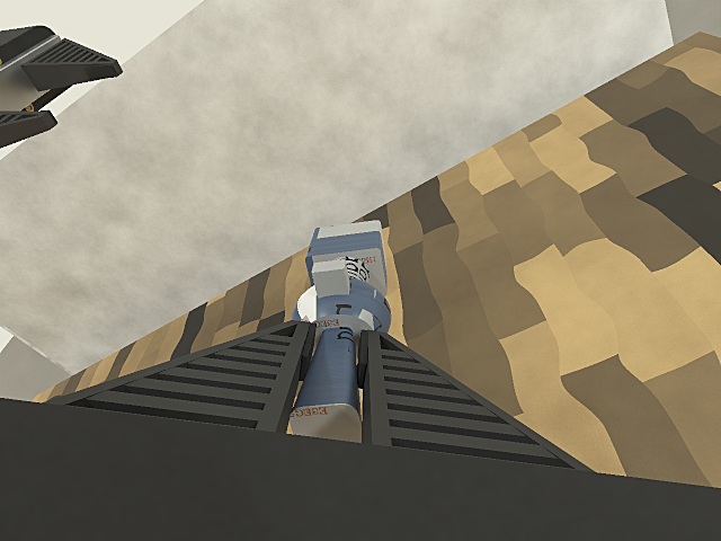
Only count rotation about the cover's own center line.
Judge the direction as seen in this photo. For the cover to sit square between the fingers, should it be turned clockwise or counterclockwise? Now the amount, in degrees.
Clockwise, 17°
